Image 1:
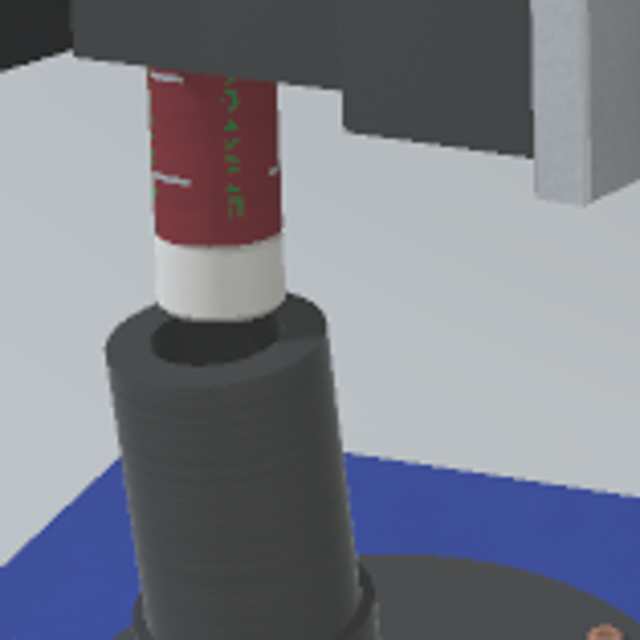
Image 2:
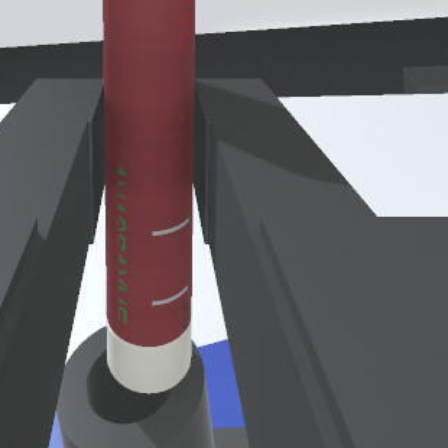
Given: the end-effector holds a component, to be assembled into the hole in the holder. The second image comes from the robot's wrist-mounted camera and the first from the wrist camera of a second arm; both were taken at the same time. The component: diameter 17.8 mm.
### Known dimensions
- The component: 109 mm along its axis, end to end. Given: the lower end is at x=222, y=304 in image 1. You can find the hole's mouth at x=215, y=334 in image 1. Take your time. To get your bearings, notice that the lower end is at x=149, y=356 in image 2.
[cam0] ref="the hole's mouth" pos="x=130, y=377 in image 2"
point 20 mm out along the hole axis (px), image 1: x=196, y=199
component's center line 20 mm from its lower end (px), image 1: x=215, y=164
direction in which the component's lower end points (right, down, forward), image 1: [0.04, 0.99, 0.15]
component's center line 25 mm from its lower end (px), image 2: x=149, y=247
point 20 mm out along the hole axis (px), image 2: x=117, y=289
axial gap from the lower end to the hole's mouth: 2.4 mm
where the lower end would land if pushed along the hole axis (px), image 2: x=150, y=367
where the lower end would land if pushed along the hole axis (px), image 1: x=224, y=320
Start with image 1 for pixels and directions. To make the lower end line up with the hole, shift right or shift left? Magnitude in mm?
1.5 mm left
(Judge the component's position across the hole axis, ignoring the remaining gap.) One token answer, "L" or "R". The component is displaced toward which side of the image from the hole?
R
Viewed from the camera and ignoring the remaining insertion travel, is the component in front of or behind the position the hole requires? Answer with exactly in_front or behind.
behind
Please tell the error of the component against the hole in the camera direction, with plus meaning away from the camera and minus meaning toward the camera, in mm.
+4.3 mm
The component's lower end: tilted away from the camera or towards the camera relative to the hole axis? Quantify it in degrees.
6 degrees towards
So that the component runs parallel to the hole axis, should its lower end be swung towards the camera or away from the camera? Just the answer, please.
away
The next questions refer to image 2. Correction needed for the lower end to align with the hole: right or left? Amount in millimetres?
4.4 mm left
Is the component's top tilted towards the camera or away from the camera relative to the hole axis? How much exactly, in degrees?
1 degree towards
